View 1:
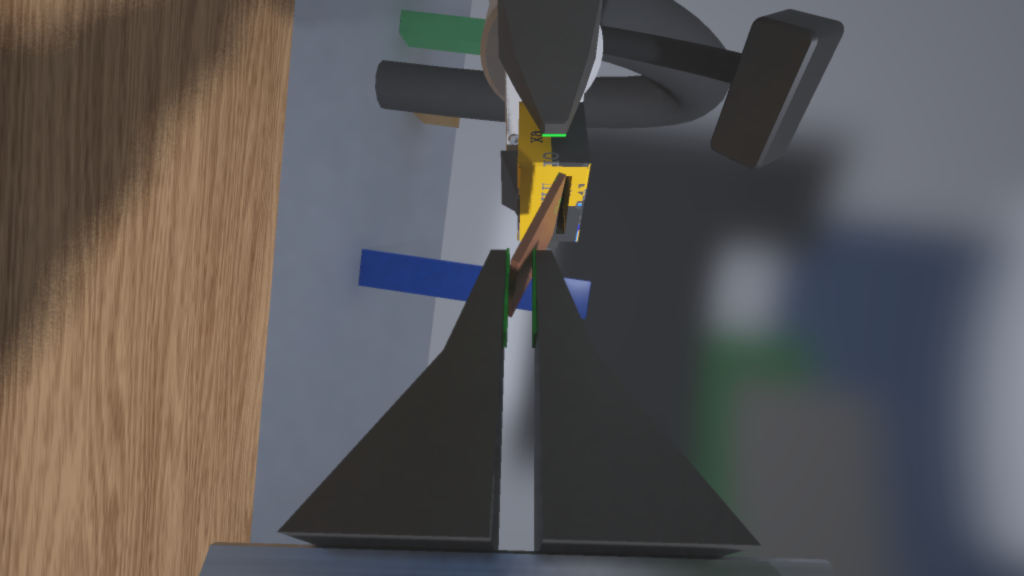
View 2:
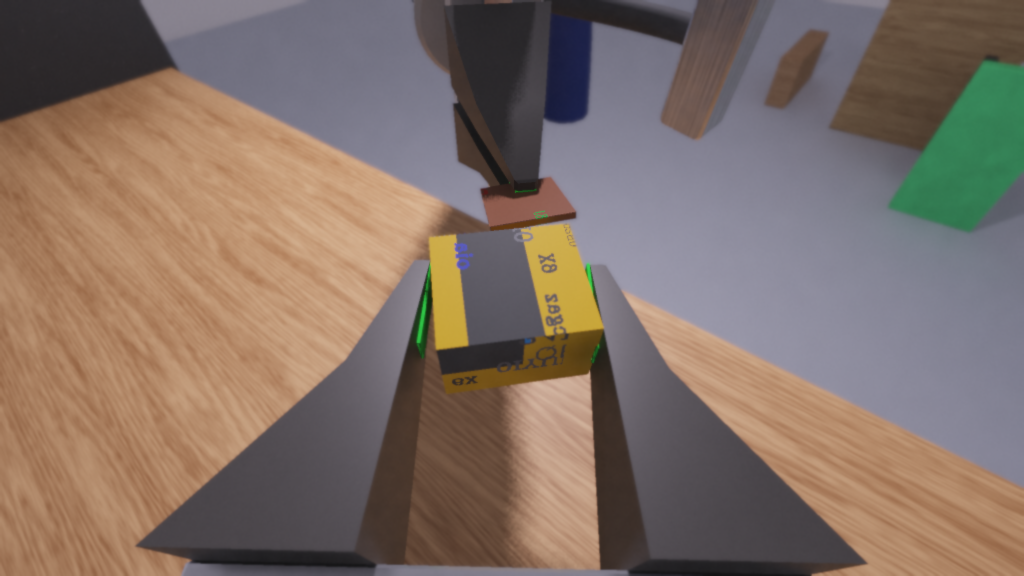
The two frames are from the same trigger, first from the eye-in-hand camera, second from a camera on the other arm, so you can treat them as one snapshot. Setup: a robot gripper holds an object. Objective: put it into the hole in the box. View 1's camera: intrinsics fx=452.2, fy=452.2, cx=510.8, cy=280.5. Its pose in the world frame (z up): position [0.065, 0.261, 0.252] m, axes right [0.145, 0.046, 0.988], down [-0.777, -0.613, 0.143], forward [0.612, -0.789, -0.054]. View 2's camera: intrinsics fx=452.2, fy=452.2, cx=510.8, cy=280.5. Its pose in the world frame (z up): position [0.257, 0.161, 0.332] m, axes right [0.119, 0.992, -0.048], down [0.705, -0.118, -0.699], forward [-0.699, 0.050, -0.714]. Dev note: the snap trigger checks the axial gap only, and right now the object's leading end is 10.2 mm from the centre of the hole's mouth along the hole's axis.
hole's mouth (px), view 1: [563, 206]
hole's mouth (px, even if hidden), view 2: [500, 245]
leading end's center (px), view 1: [555, 205]
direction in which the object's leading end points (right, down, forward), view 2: [0.15, 0.50, -0.85]
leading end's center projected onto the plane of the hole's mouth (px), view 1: [554, 180]
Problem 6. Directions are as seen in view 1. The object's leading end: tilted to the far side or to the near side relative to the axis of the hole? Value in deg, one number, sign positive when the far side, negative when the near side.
3.0
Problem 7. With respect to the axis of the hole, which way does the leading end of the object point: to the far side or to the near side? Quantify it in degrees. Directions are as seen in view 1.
3.0° to the far side
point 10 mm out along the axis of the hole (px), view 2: [495, 217]
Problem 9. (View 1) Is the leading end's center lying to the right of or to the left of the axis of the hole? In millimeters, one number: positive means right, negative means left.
-2.2
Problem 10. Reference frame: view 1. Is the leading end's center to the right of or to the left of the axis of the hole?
left
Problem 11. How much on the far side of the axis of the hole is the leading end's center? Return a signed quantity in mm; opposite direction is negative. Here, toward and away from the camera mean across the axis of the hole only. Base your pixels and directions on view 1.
-10.9
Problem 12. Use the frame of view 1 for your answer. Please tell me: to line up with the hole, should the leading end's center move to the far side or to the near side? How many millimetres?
10.9 mm to the far side
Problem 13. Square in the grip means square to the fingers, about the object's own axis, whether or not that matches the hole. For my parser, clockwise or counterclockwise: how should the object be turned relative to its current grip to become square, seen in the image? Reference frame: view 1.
counterclockwise
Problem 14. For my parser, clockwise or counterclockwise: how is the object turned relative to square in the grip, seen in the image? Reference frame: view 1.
clockwise
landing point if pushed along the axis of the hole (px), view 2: [541, 250]
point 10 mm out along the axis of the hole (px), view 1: [564, 230]
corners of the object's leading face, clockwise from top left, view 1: [559, 171], [566, 174], [553, 234], [546, 232]
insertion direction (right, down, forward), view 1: [0.03, -0.81, 0.59]
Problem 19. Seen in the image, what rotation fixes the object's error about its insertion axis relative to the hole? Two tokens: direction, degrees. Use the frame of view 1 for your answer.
anticlockwise 4.8
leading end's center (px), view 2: [533, 222]
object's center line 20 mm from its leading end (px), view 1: [529, 256]
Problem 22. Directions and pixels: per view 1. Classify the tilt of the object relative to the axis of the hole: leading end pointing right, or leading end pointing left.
right
